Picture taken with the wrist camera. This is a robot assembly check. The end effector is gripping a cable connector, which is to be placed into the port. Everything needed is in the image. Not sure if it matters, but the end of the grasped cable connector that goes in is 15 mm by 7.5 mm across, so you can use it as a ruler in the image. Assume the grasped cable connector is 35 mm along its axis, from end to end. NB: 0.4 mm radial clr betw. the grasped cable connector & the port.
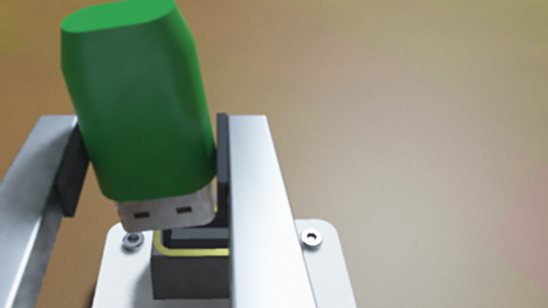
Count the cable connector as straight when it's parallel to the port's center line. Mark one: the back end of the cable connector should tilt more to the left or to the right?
right

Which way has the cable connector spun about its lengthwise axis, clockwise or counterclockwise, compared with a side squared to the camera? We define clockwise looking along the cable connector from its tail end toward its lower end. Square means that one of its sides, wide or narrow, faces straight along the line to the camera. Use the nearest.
clockwise

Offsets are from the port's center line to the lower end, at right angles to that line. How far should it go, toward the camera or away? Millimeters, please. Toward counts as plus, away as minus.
-3.4 mm

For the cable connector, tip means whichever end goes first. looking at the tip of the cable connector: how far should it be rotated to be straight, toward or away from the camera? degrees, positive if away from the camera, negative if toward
+4°

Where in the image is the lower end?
(169, 212)

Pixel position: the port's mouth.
(205, 230)

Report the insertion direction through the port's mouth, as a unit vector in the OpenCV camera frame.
[0.00, 0.88, 0.48]

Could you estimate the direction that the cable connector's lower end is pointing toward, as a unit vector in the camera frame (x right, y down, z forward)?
[0.16, 0.90, 0.42]

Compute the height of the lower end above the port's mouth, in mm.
8.3 mm

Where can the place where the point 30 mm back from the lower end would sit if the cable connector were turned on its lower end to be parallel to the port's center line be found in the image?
(160, 52)

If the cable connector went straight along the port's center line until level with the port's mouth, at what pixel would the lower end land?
(171, 248)
